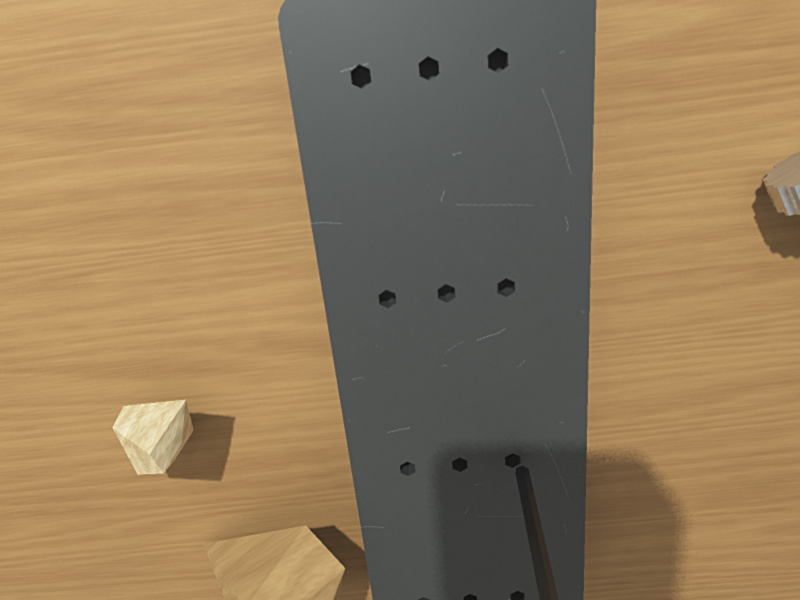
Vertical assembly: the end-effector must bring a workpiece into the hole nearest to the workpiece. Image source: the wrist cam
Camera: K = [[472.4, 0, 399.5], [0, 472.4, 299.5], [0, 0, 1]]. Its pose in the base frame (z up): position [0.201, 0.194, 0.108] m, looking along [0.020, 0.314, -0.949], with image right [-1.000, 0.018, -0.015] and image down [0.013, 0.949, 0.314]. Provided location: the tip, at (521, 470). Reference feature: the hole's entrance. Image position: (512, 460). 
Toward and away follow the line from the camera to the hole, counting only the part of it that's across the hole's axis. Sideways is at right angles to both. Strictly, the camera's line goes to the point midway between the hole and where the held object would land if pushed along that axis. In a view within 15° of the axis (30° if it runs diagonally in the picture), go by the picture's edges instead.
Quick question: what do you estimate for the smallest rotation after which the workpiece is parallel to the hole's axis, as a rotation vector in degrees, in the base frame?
[5, -4, 0]
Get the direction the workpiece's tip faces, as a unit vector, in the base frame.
[-0.07, -0.09, -0.99]
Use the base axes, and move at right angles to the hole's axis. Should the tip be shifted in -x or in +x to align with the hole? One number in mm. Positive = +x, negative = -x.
2
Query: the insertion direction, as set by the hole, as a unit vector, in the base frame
[0.00, 0.00, -1.00]
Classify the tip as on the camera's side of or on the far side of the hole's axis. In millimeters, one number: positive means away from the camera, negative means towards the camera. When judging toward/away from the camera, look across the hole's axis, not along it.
2
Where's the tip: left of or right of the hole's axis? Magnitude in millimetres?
right, 1 mm
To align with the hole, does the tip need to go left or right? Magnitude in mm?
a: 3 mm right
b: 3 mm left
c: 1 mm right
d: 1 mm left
d
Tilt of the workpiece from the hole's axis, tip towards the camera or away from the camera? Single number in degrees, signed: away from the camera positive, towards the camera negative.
-4
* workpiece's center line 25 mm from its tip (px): (542, 569)
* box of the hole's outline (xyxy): [504, 453, 520, 467]
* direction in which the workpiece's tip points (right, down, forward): [0.08, -0.40, 0.91]
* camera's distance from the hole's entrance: 12.0 cm
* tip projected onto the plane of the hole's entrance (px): (519, 464)
